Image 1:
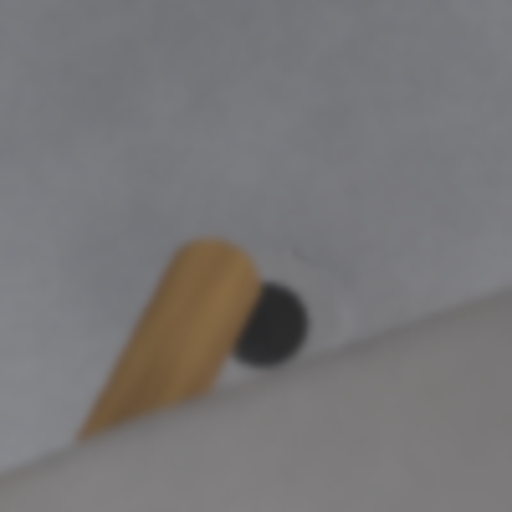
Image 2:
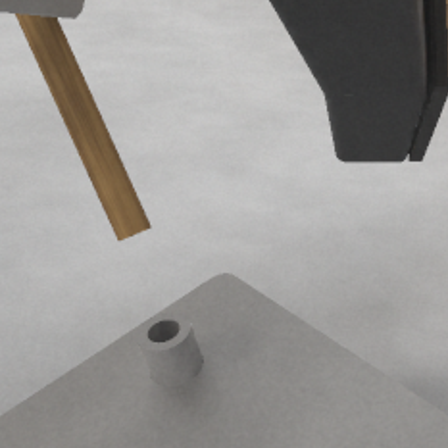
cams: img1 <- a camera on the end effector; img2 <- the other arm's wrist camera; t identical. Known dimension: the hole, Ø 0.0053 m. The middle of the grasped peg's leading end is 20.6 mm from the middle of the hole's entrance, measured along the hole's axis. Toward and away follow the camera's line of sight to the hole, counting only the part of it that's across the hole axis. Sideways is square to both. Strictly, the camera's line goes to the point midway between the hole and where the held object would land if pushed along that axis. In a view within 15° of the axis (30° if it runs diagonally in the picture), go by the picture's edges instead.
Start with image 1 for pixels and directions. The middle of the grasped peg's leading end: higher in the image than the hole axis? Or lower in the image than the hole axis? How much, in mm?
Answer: 2.5 mm higher

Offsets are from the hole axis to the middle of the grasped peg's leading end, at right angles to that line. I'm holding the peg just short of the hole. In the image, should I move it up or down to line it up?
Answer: down

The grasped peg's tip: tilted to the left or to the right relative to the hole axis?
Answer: right

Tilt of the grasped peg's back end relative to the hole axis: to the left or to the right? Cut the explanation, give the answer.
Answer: left

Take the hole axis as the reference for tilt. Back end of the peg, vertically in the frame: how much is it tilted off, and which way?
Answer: 34°, down

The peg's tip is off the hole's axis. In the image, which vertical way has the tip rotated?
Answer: Up
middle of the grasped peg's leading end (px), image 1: (213, 278)
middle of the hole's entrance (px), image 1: (264, 325)
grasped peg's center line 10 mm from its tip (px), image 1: (159, 385)
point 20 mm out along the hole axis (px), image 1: (215, 325)
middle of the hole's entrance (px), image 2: (163, 331)
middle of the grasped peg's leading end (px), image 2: (135, 234)
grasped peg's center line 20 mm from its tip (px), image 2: (75, 103)
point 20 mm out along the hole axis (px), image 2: (126, 231)
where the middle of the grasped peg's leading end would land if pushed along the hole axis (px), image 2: (172, 337)
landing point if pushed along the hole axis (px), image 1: (264, 283)
